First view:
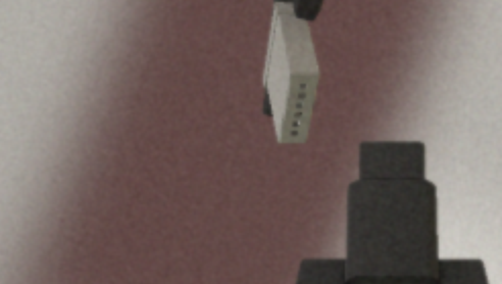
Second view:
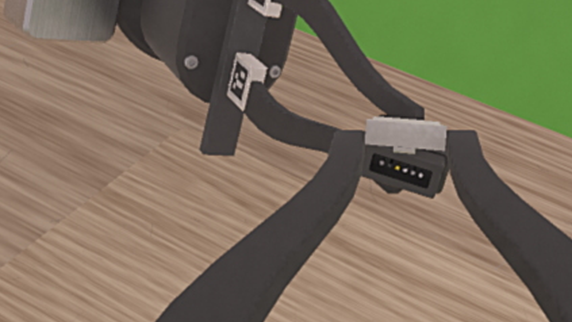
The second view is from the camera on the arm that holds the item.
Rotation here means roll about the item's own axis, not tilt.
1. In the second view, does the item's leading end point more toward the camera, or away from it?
Away
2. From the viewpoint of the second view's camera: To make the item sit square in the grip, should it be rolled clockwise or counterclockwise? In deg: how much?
Counterclockwise, 5.0°
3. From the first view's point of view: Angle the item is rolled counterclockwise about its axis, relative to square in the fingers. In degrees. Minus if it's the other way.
5.0
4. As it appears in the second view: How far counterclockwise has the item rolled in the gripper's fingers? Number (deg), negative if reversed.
-5.0
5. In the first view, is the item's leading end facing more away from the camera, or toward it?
Toward
